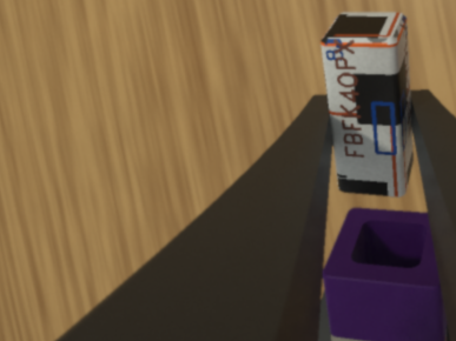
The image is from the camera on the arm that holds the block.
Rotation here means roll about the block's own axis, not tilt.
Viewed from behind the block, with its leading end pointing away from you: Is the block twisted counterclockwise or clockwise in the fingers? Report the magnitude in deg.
13° clockwise
